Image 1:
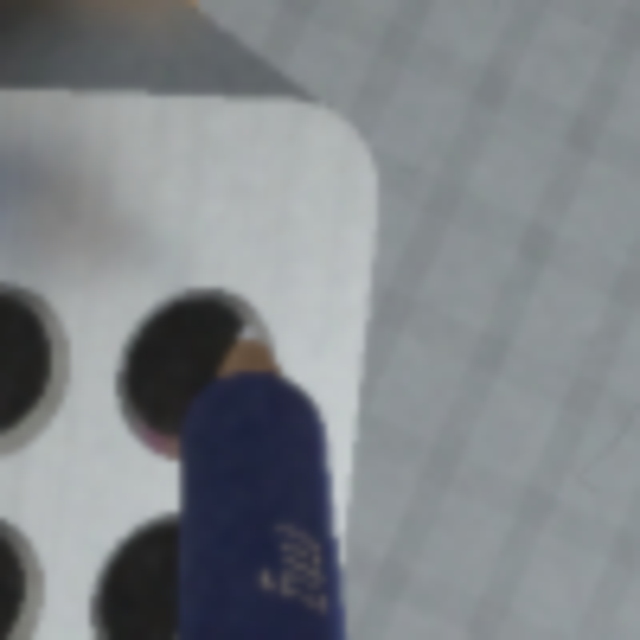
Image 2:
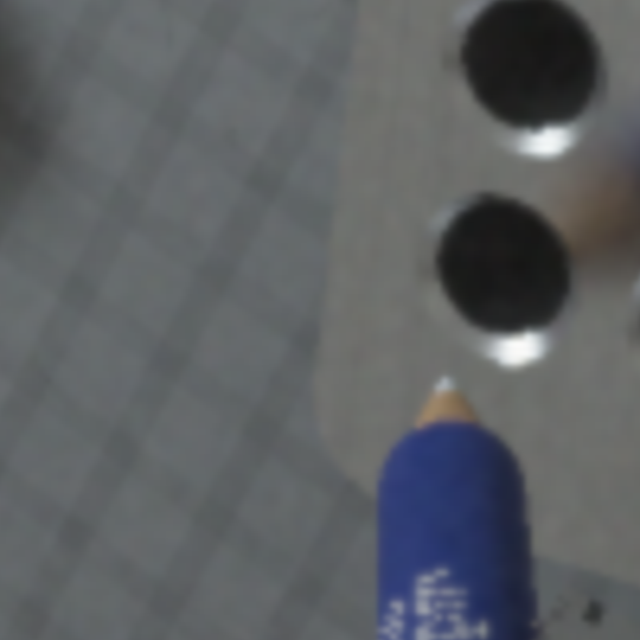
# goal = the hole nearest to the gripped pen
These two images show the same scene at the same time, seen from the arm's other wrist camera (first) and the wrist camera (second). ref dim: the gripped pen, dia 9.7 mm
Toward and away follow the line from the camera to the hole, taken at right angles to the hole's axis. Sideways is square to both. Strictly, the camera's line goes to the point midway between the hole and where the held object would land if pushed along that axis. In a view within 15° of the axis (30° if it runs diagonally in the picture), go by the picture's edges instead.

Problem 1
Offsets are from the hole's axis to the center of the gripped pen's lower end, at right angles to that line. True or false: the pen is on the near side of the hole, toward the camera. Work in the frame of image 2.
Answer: False

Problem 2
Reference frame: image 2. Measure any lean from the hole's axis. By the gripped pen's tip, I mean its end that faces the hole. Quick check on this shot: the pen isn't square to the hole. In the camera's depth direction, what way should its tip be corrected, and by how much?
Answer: Toward the camera, 13°

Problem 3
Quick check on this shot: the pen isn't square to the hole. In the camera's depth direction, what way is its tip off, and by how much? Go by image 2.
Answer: Away from the camera, 13°
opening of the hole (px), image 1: (196, 374)
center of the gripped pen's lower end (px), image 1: (250, 333)
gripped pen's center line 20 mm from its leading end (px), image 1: (255, 468)
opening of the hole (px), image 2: (497, 277)
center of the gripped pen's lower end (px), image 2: (447, 383)
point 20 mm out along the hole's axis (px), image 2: (410, 404)
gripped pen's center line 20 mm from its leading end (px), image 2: (453, 517)
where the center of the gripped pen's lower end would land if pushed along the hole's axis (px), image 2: (475, 341)
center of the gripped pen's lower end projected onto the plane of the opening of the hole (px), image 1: (218, 300)
